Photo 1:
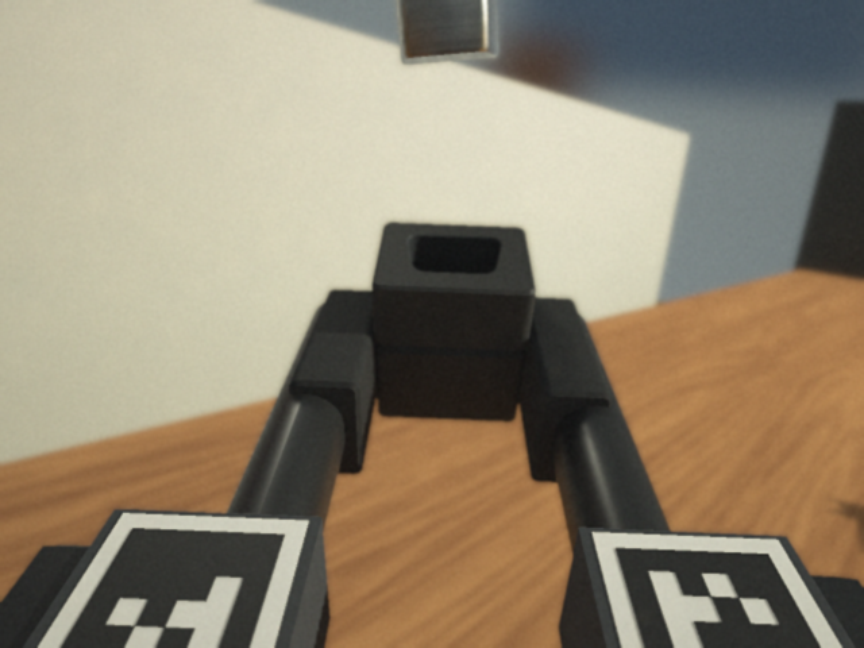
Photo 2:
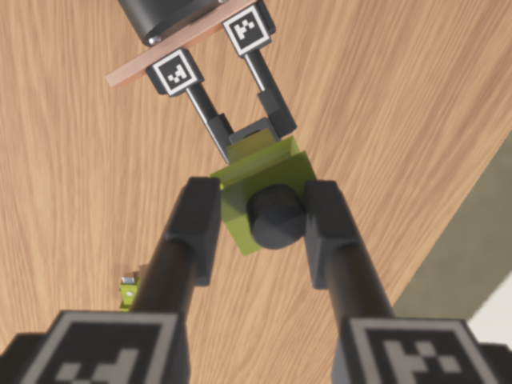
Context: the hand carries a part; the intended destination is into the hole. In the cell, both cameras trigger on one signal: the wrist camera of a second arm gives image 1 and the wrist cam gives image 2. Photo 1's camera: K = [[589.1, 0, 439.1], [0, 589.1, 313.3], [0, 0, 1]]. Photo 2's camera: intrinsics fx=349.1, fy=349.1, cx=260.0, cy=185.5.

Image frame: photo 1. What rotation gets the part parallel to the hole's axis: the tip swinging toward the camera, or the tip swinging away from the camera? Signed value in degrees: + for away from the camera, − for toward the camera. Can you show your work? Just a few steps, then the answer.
If it were straight, the part would be seen about 76° from end-on
It's seen about 96° from end-on
Its tail end leans 96 - 76 = 20° away from the camera, so its tip points toward the camera
=> 20

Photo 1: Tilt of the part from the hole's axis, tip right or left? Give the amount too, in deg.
right, 6°

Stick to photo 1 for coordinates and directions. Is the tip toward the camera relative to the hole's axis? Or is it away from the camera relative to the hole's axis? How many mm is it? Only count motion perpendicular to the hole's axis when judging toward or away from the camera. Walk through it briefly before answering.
Tip at (448, 58), hole at (454, 253)
Gap along the axis ≈ 23.5 mm
Pushed straight in, it lands at (441, 247)
Its miss has a component of 5.5 px away from the camera
Scale that way ≈ 4.01 px/mm
Offset = 5.5 / 4.01 = 1.4 mm
=> away, 1.4 mm

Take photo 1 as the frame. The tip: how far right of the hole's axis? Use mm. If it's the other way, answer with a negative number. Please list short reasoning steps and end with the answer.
Tip at (448, 58), hole at (454, 253)
Gap along the axis ≈ 23.5 mm
Pushed straight in, it lands at (441, 247)
Its miss has a component of 13.6 px left
Scale that way ≈ 7.66 px/mm
Offset = 13.6 / 7.66 = 1.8 mm
=> -1.8

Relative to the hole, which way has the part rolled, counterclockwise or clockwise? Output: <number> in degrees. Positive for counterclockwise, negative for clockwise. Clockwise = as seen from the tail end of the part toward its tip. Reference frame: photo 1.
-3
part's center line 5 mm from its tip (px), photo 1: (444, 7)
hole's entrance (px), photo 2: (254, 142)
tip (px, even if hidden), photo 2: (251, 145)
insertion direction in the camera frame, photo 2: [0.13, -0.15, 0.98]
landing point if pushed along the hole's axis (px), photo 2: (259, 143)

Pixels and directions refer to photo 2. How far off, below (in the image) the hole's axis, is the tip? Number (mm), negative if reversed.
0.4

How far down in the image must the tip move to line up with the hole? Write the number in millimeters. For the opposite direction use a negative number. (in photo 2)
-0.4
